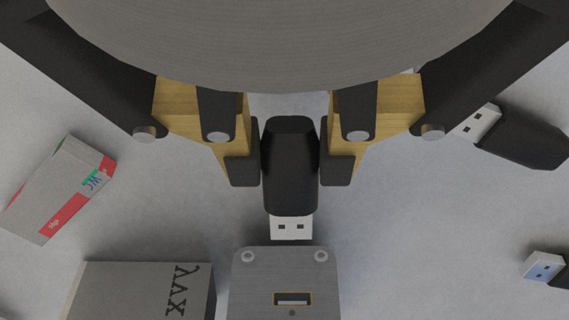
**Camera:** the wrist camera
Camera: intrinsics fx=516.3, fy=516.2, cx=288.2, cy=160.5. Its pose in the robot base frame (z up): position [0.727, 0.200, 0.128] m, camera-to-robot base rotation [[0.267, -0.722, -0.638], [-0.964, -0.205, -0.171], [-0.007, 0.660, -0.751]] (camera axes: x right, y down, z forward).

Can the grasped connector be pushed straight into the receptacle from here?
Yes. It's lined up and straight, so guide it straight in.
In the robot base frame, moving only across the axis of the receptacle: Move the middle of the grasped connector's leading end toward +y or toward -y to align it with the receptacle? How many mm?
0.1 mm +y
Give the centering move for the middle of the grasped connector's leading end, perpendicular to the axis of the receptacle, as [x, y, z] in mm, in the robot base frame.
[0.0, 0.1, 0.0]
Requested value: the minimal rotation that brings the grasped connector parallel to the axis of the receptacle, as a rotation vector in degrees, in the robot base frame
[0, -1, 0]
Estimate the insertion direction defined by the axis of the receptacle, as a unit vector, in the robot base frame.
[-0.96, -0.28, 0.00]
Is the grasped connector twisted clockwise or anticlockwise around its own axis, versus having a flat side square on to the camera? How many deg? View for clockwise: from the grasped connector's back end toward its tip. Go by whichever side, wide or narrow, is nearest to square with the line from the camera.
1° clockwise
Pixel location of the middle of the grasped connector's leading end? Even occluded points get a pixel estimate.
[291, 234]
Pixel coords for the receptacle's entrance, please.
[292, 299]
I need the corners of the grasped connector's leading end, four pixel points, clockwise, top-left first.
[271, 228], [311, 228], [312, 240], [270, 240]
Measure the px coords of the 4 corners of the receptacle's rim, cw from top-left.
[273, 292], [310, 292], [310, 305], [273, 305]
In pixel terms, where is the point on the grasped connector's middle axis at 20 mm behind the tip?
[290, 183]
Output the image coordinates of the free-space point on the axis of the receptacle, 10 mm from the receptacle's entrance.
[291, 281]
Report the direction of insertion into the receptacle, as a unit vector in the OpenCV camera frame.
[0.02, 0.75, 0.66]
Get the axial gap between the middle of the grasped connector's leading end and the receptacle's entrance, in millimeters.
33.0
